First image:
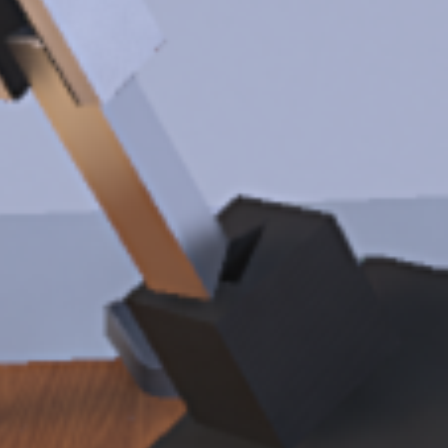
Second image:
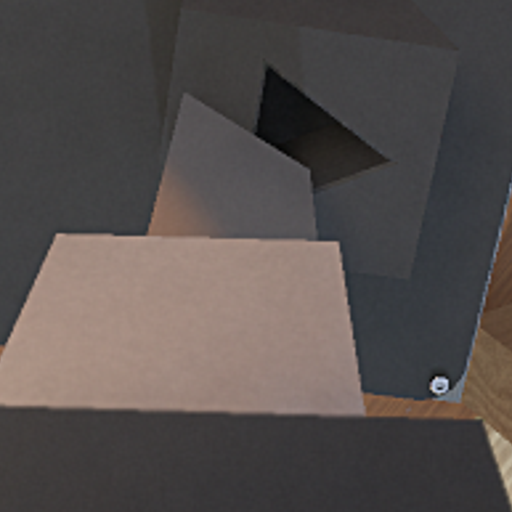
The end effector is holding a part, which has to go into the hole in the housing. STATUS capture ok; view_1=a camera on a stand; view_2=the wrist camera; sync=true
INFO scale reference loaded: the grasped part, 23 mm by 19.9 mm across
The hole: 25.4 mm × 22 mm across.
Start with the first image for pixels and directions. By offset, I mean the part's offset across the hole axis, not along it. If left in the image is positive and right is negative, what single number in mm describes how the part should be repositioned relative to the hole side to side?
-9.0 mm
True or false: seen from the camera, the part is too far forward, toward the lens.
True
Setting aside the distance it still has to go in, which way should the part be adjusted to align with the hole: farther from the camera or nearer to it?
Farther
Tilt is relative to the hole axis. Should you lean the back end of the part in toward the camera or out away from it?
away
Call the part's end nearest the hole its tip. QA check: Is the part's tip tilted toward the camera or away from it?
The tip is tilted 3° away from the camera.
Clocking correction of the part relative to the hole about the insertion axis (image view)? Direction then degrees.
CW 6 deg
